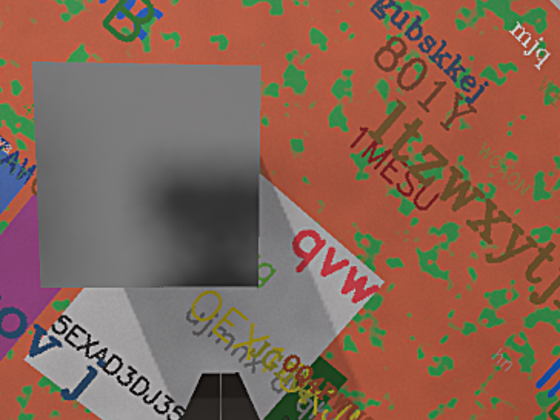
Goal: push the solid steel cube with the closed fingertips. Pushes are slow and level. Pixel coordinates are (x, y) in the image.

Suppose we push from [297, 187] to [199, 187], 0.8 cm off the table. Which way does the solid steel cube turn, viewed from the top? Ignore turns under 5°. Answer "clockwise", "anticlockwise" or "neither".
neither
